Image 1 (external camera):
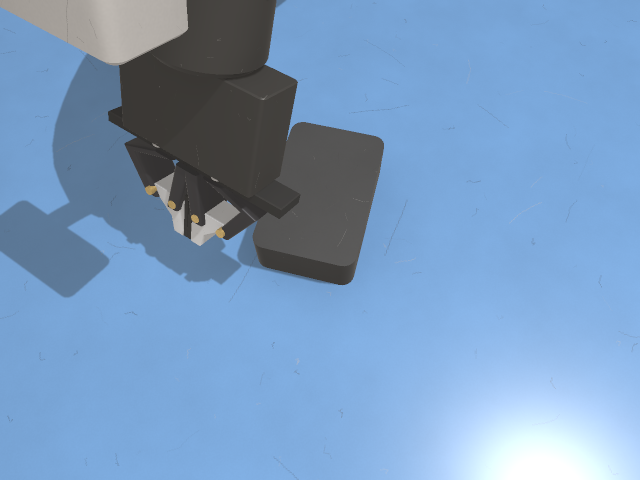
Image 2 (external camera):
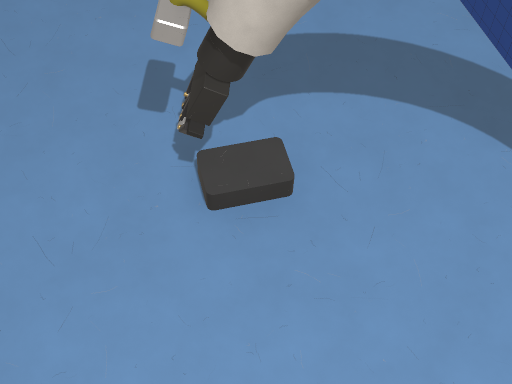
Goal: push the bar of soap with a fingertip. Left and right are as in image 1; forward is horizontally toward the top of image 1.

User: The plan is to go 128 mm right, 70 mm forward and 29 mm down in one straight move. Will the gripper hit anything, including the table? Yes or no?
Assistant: Yes
